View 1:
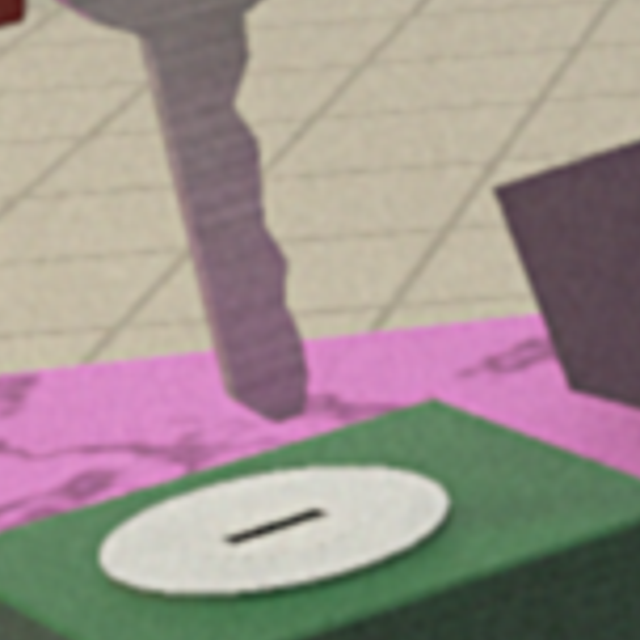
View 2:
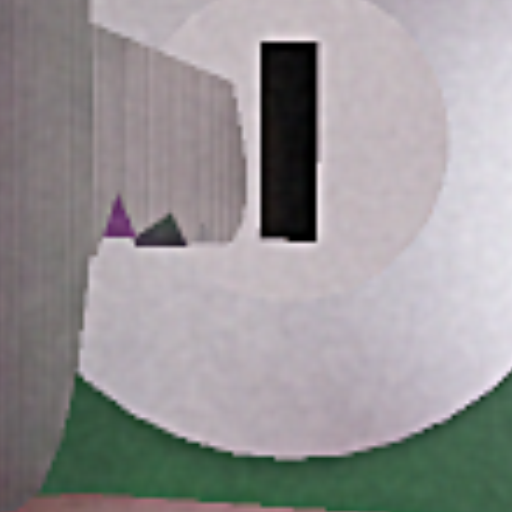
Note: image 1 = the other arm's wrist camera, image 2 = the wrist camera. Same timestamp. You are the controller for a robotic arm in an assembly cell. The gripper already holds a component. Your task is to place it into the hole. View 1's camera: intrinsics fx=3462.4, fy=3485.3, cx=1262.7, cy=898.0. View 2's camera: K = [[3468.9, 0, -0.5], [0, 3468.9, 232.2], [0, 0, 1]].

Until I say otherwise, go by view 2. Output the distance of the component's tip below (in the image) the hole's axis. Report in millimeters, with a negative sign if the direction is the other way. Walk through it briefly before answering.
Tip at [221, 186], hole at [289, 140]
Gap along the axis ≈ 9.3 mm
Pushed straight in, it lands at [255, 189]
Its miss has a component of 48.1 px down in the image
Scale that way ≈ 22.14 px/mm
Offset = 48.1 / 22.14 = 2.2 mm
=> 2.2
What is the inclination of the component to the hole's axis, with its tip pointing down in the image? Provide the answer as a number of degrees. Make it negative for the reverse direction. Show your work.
Tip at [221, 186]
30 mm back along its center line: [64, 147]
If it were straight, that would be at [78, 175]
The difference has a component of 28.3 px up in the image
At about 29.25 px/mm, that's 28.3 / 29.25 = 1.0 mm
Its tail end leans asin(1.0 / 30) = 2° that way, so its tip points down in the image
=> 2
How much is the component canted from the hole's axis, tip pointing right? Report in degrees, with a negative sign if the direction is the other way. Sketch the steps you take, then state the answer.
Tip at [221, 186]
30 mm back along its center line: [64, 147]
If it were straight, that would be at [78, 175]
The difference has a component of 14.8 px left
At about 28.63 px/mm, that's 14.8 / 28.63 = 0.5 mm
Its tail end leans asin(0.5 / 30) = 1° that way, so its tip points right
=> 1
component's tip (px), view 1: [285, 417]
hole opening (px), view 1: [275, 527]
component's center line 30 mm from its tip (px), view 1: [199, 57]
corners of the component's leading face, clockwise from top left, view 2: [198, 157], [245, 156], [245, 216], [198, 216]
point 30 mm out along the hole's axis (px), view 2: [171, 119]
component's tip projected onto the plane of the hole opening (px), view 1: [307, 523]
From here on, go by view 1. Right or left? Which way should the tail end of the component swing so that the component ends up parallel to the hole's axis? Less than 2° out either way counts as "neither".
neither
